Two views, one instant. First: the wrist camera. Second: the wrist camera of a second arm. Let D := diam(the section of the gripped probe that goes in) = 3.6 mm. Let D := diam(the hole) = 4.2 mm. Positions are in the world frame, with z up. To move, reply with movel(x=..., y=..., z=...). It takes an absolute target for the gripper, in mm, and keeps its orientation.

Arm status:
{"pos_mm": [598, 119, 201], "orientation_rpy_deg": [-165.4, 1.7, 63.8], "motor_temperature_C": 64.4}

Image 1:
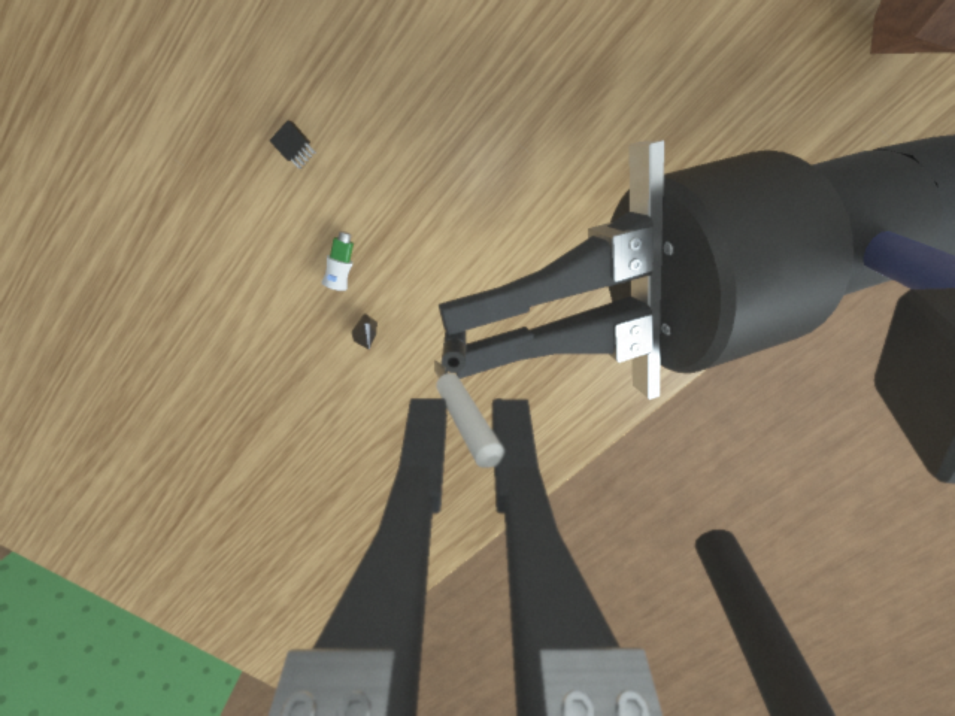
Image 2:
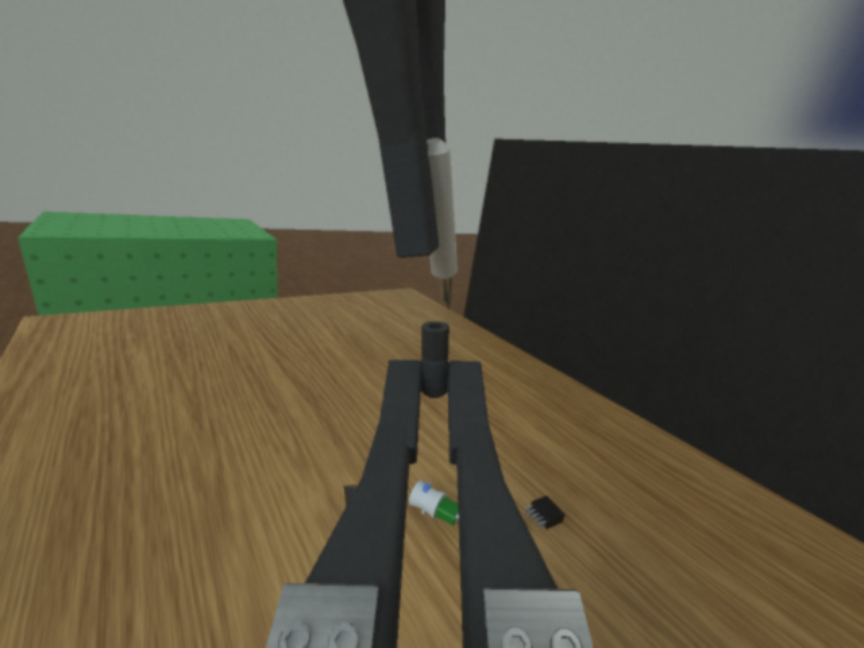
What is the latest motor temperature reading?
64.4 C
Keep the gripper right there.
movel(x=598, y=119, z=201)
